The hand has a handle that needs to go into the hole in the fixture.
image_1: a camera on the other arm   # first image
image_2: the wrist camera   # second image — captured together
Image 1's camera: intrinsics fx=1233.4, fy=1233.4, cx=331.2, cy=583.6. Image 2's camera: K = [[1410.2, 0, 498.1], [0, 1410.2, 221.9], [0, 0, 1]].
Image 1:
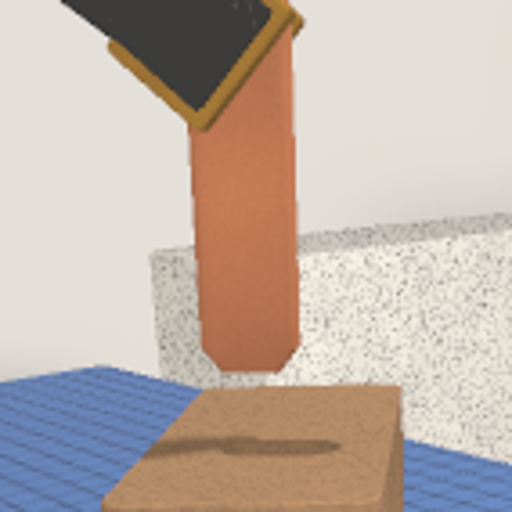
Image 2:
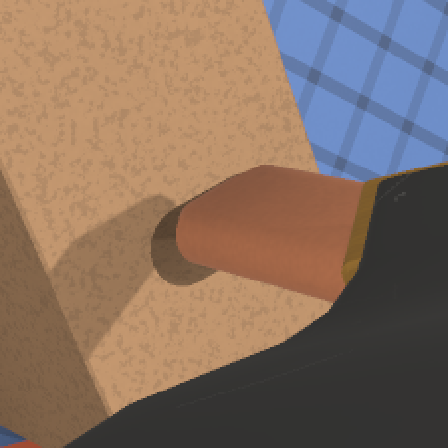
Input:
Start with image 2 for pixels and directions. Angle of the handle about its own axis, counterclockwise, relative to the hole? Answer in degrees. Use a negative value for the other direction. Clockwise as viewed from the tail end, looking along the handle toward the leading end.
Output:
1
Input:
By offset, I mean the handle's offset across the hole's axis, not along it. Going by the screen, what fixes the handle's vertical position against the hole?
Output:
Bring it lower
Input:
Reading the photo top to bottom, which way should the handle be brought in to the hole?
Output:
Toward the bottom
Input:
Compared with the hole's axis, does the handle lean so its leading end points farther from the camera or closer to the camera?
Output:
Closer
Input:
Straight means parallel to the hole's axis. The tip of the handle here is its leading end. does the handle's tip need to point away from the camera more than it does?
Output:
yes
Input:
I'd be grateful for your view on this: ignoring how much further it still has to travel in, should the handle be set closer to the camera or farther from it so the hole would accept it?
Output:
farther
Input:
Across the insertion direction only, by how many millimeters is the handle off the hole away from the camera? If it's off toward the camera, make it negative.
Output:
-8 mm
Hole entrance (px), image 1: (280, 448)
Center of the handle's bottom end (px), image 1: (251, 371)
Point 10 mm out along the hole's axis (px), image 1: (277, 384)
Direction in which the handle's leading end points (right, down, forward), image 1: [0.02, 0.93, 0.38]
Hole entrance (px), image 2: (215, 228)
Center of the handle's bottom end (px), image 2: (213, 208)
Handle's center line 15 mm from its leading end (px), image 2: (294, 227)
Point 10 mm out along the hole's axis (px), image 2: (262, 240)
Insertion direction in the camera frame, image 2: [-0.69, -0.14, 0.71]
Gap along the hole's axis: 0.011 m
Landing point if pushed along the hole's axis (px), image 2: (163, 196)
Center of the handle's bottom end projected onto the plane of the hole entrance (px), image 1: (255, 437)
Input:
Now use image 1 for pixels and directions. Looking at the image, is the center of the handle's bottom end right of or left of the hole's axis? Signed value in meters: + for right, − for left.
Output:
-0.004
